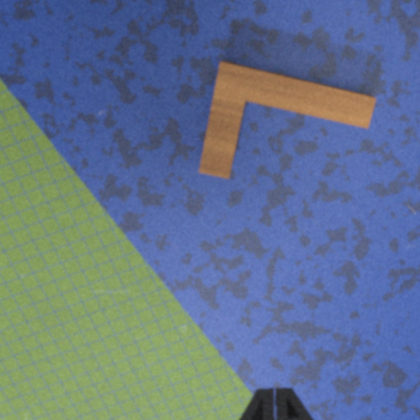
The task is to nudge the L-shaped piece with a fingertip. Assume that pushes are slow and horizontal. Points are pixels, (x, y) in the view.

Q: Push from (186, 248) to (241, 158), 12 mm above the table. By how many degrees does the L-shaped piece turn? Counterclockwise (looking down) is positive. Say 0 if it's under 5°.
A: 0
